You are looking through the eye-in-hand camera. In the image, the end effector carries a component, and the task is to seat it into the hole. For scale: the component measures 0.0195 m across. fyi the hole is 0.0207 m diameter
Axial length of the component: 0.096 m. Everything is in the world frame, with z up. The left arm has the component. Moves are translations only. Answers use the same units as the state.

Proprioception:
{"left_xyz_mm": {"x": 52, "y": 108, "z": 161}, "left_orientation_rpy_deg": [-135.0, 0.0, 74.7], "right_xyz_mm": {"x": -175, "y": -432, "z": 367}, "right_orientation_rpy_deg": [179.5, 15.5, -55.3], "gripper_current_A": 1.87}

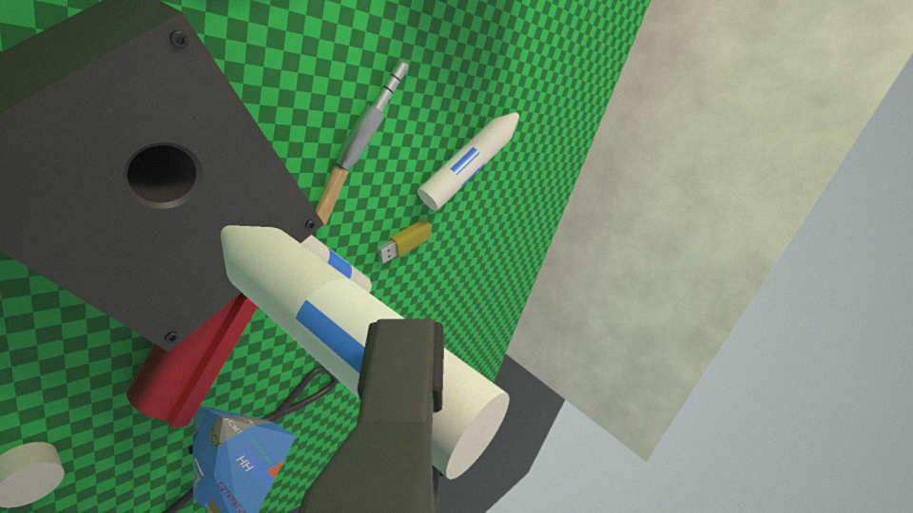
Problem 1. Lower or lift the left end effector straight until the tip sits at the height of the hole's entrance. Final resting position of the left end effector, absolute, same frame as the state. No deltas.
{"x": 52, "y": 108, "z": 121}
